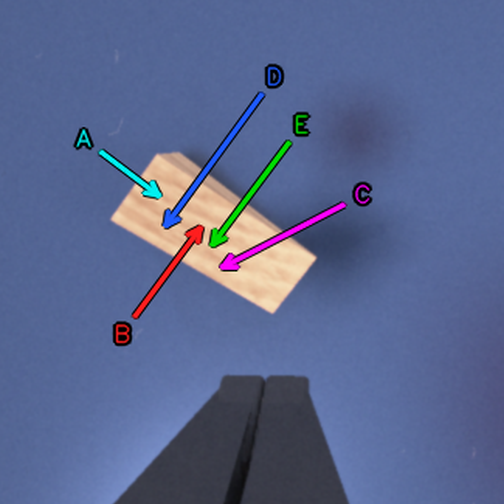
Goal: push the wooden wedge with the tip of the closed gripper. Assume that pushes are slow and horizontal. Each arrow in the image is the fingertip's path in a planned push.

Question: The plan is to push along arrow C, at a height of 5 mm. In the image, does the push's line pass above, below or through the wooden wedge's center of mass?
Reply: Below it

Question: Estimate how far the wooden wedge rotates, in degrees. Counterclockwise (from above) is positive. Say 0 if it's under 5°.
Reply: -53
